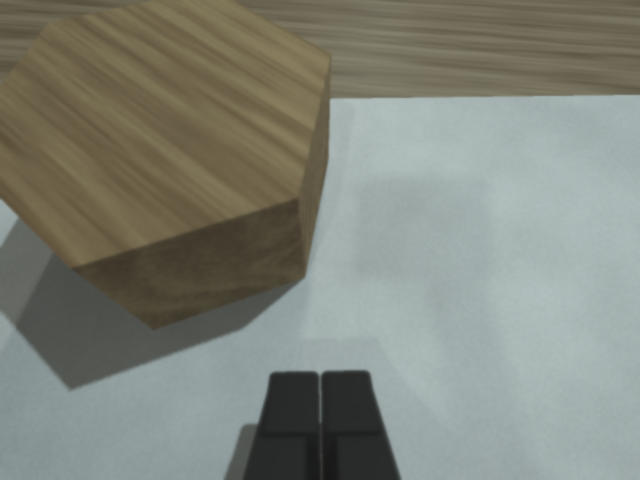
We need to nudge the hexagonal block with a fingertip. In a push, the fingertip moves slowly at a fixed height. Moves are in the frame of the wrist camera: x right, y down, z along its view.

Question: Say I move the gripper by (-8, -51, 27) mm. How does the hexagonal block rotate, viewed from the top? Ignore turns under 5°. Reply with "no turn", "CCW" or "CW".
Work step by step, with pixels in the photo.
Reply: The push goes from (320, 400) to (291, 166).
In the photo, it goes mostly up.
The center of mass is at (182, 155). Projected to the push's height, it's at (187, 166).
The push's line passes right of the center of mass.
Pushing up, right of the center of mass, turns it counterclockwise.
Answer: CCW
